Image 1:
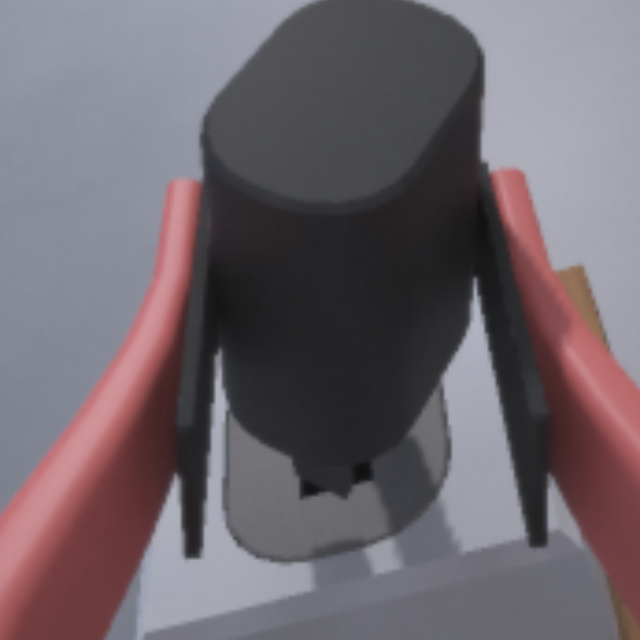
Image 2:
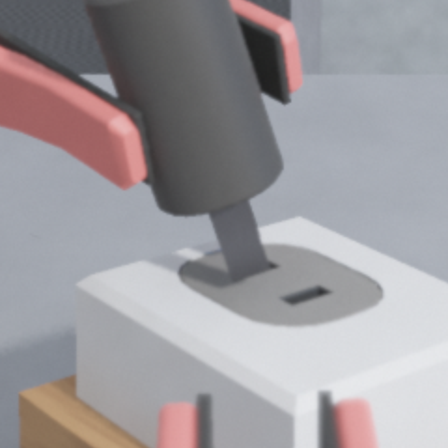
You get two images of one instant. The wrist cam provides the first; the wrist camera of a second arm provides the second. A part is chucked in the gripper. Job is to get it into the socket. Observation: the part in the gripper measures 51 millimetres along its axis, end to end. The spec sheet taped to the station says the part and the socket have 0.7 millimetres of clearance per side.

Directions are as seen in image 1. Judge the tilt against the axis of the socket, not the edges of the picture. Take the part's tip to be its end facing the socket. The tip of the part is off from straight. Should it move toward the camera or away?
toward
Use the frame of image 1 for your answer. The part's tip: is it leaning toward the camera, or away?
away
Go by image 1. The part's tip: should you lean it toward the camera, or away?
toward
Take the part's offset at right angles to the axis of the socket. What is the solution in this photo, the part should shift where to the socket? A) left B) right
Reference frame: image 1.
A
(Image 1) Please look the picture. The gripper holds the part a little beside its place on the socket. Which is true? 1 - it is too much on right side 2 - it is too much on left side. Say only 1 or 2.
1
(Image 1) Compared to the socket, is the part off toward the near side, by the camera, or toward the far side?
Toward the near side, 5.3 mm.
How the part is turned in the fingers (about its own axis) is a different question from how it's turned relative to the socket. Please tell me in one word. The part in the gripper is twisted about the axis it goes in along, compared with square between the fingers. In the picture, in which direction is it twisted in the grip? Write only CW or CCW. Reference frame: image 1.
CW
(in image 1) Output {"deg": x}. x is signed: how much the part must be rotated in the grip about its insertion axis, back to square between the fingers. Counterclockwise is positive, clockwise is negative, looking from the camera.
{"deg": 31}
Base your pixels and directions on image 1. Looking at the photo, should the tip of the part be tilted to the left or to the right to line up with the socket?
To the right.
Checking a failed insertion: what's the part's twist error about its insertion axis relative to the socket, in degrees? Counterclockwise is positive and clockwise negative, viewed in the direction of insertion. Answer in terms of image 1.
-32°
